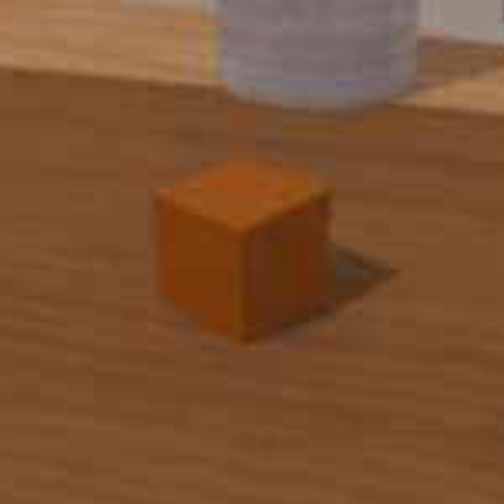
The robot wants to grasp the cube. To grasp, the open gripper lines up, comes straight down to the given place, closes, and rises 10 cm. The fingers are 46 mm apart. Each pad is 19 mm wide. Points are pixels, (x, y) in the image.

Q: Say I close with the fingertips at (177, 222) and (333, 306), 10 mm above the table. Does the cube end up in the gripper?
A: Yes
